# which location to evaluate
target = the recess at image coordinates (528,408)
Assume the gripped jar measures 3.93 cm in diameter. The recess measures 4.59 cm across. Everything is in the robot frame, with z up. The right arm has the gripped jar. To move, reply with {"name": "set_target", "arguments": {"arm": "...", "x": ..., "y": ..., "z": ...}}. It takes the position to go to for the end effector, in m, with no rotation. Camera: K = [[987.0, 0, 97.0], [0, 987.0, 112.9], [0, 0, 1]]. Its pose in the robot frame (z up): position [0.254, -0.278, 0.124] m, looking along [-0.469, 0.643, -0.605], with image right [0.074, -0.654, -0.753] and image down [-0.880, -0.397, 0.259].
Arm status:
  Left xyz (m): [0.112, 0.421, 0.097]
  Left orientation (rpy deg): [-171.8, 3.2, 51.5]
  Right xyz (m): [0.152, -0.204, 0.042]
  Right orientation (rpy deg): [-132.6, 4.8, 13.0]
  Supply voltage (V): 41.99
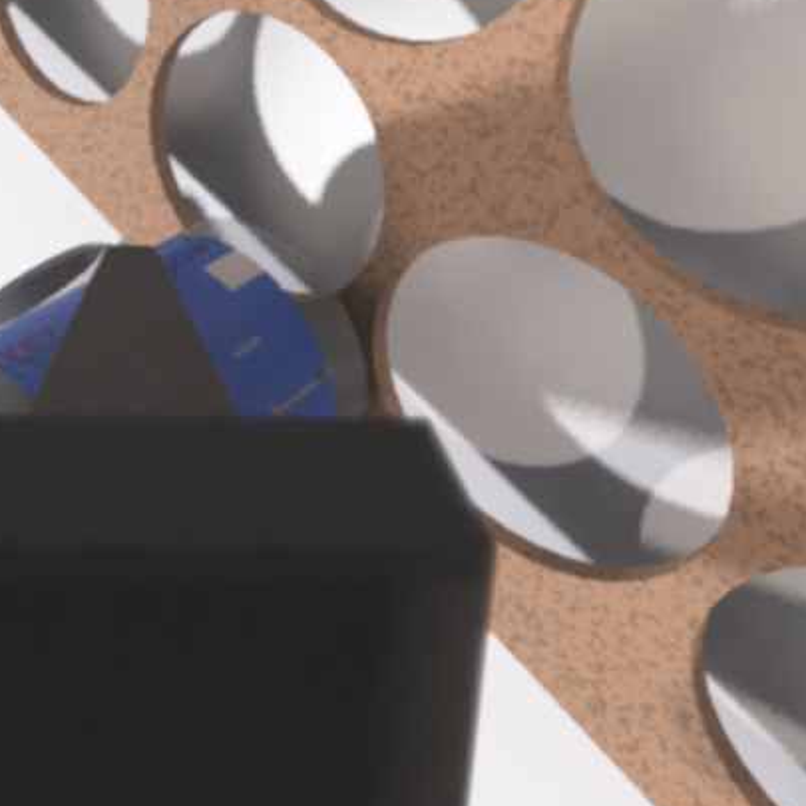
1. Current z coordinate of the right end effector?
0.042
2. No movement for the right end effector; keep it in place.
{"name": "set_target", "arguments": {"arm": "right", "x": 0.152, "y": -0.204, "z": 0.042}}
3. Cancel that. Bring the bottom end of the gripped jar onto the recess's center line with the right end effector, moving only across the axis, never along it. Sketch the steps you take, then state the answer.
Now at [0.152, -0.204, 0.042]
Move by [0.012, -0.038, 0.000]
x: 0.152 + 0.012 = 0.164
y: -0.204 - 0.038 = -0.242
z: 0.042 + 0.000 = 0.042
Answer: {"name": "set_target", "arguments": {"arm": "right", "x": 0.164, "y": -0.242, "z": 0.042}}
